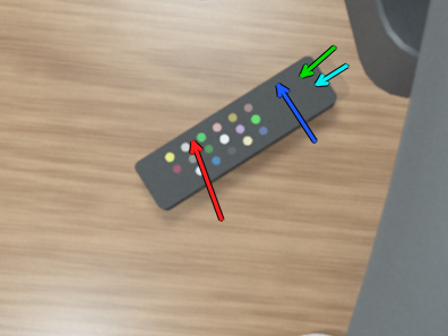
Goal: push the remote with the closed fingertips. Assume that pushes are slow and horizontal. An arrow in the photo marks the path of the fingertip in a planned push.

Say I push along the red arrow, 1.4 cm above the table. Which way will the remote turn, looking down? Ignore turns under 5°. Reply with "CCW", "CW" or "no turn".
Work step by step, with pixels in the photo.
The push goes from (221, 219) to (193, 142).
In the photo, it goes mostly up.
The center of mass is at (236, 133).
The push's line passes left of the center of mass.
Pushing up, left of the center of mass, turns it clockwise.
Answer: CW
